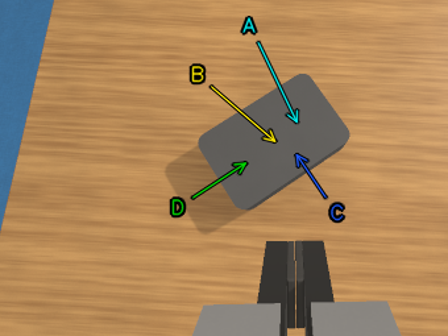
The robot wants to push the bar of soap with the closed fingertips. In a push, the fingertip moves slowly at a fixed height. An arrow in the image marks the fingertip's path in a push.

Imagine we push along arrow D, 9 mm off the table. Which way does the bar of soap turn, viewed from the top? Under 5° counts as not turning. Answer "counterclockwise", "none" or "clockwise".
none
